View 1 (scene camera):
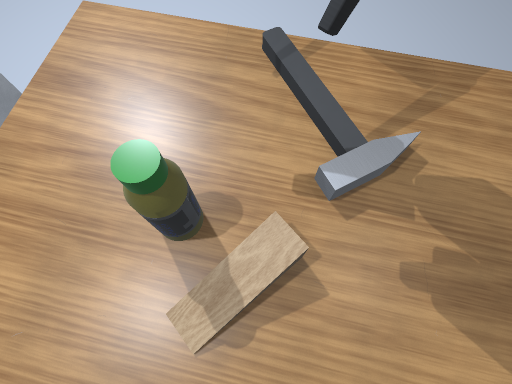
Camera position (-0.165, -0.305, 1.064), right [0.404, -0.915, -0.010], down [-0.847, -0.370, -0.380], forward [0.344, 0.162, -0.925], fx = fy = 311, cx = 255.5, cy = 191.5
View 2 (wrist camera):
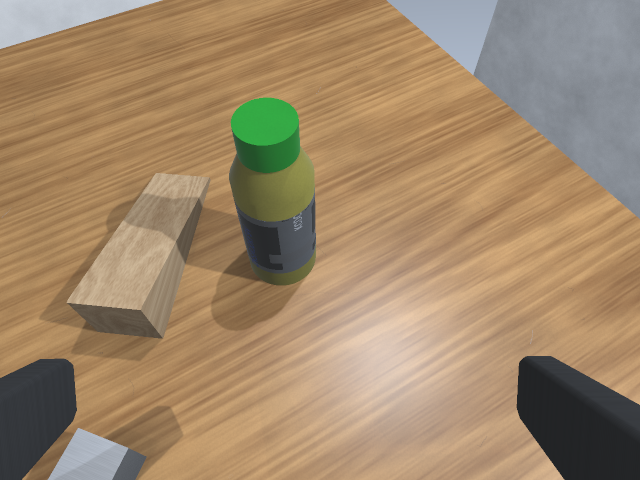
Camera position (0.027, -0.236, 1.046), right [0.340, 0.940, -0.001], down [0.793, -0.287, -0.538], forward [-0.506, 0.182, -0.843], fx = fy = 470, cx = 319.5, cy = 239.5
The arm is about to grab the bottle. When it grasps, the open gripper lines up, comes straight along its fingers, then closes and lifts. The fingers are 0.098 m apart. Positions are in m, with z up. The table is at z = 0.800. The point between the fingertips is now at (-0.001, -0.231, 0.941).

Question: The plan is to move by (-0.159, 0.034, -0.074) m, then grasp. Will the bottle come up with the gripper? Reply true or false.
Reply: true
